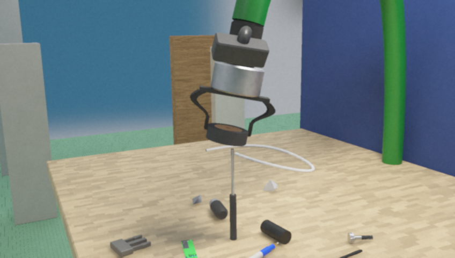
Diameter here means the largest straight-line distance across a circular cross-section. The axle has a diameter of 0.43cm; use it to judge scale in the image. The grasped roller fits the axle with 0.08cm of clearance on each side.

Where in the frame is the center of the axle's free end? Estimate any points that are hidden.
(232, 149)
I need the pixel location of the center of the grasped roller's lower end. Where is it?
(225, 140)
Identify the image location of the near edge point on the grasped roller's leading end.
(225, 145)
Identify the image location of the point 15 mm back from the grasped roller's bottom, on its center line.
(227, 129)
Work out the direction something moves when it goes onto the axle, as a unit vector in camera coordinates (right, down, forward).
[0.02, 0.98, 0.21]
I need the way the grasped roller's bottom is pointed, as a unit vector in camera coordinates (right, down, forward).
[-0.18, 0.97, 0.18]
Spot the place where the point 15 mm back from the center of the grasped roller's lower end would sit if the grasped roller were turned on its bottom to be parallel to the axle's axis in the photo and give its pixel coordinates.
(225, 129)
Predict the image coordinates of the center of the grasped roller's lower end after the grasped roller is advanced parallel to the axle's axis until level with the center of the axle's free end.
(226, 149)
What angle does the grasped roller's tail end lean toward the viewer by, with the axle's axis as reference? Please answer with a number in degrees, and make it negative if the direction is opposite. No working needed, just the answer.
-2
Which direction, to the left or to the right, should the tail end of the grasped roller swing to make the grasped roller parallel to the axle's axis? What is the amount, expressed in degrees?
left, 11°
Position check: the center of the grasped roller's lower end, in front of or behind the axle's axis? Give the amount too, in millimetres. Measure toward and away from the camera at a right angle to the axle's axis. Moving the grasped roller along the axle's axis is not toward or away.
Hard to tell from this view: somewhere between 14 mm in front and 8 mm behind. I'd look again from closer, or from another side.
